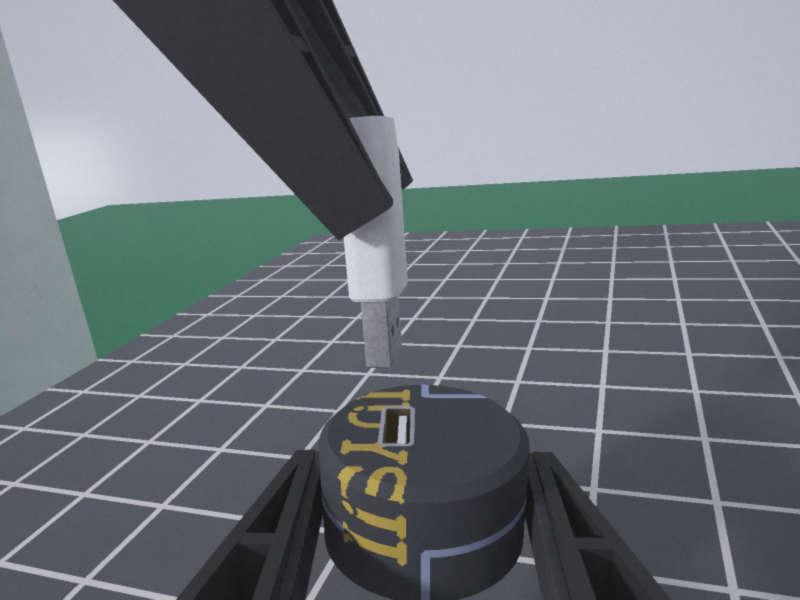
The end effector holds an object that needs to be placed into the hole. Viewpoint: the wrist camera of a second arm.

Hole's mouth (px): (397, 425)
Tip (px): (385, 356)
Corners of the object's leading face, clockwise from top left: (379, 346), (402, 346), (391, 368), (366, 368)
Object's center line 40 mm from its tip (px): (366, 128)
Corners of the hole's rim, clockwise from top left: (385, 408), (410, 408), (409, 444), (382, 443)
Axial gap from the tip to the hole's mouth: 12.2 mm
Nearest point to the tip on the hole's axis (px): (396, 364)
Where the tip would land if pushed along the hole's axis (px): (386, 416)

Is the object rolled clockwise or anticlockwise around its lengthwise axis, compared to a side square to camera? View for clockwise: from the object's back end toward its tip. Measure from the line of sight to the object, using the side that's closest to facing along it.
Clockwise

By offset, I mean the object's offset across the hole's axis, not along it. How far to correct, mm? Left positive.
-1.9 mm

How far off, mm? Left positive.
1.9 mm

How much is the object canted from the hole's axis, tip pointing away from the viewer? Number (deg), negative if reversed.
-6

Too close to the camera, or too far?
Too far.

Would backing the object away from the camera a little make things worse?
Yes

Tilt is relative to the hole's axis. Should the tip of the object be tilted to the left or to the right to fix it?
The tip should be tilted to the left.

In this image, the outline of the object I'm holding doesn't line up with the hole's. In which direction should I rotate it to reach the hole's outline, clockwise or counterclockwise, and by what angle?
Counterclockwise, 7°.

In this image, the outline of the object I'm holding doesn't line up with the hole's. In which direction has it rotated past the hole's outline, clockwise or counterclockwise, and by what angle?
Clockwise, 7°.

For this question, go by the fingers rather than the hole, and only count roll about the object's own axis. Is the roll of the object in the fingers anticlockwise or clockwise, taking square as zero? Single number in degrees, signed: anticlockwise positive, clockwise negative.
0
